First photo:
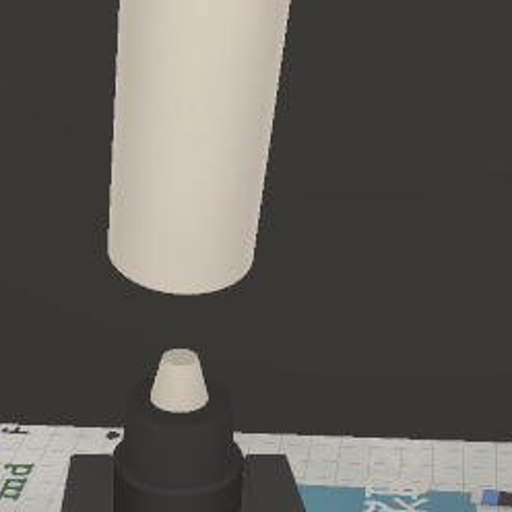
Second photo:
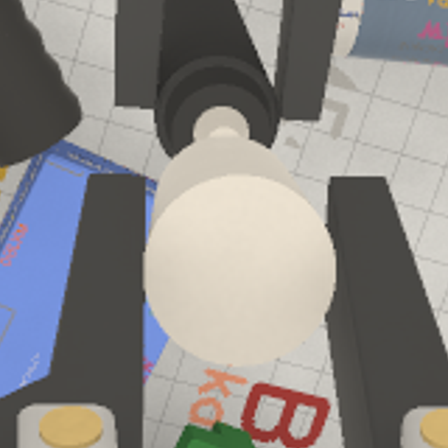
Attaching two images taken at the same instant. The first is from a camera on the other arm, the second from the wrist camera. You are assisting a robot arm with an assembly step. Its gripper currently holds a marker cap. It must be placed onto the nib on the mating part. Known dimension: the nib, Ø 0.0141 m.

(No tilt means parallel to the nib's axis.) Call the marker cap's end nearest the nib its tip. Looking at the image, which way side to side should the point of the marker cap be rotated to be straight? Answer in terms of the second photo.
Left

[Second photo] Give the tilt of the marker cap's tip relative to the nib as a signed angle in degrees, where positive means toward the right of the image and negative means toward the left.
+2°

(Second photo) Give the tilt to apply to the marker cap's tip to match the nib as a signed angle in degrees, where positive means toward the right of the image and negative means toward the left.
-2°

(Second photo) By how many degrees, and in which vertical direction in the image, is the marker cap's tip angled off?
10° down

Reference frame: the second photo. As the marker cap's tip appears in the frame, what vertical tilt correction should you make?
Tip tilted up

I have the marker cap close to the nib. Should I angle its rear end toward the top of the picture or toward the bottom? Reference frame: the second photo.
Bottom

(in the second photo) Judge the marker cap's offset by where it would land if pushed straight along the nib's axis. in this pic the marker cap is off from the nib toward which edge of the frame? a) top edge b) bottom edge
b
